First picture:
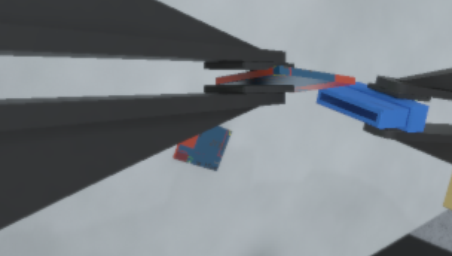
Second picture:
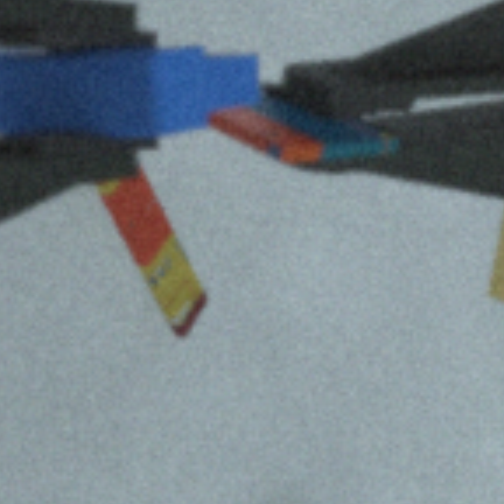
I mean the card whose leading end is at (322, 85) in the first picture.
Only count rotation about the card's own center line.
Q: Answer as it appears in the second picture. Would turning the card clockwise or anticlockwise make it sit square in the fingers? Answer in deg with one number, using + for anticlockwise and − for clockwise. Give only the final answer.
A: 7
